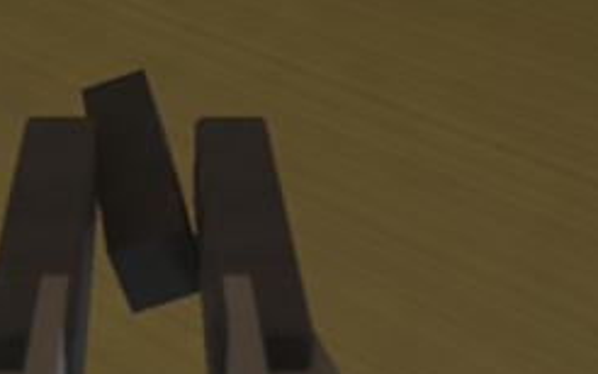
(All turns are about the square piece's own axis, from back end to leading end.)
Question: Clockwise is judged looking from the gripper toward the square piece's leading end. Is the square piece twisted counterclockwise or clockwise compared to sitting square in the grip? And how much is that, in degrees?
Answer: counterclockwise, 17°
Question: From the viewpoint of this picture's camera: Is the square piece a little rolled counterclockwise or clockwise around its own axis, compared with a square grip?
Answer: counterclockwise
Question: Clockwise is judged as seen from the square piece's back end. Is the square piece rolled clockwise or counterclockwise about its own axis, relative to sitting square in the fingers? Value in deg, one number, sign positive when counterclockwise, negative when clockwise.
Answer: 17
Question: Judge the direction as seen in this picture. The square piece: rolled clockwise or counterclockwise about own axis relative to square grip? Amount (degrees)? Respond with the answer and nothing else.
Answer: counterclockwise, 17°
